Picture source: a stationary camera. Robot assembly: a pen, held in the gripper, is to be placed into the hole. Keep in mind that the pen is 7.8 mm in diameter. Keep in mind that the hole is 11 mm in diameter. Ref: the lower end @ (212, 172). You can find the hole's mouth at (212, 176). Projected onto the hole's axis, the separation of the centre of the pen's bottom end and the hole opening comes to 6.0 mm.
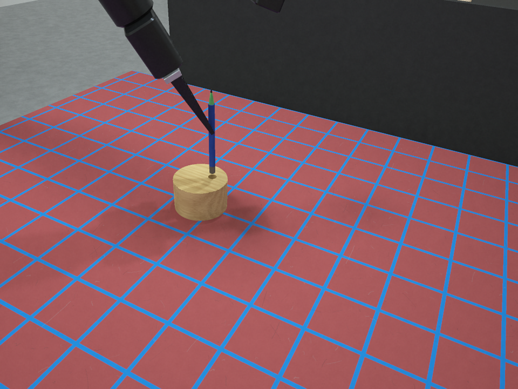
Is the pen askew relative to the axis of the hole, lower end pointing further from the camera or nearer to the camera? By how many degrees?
0.0 degrees
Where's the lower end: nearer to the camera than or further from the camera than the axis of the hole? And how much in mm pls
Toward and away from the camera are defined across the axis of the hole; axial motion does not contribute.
Can't tell exactly from this view: somewhere between 3 mm nearer and 8 mm further. I'd look again from closer, or from another side.
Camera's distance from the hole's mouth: 55.4 cm
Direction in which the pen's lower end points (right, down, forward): [-0.05, 0.81, 0.58]
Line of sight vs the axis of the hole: 57.2 degrees
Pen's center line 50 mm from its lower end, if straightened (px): (212, 138)
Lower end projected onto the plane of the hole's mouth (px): (212, 176)
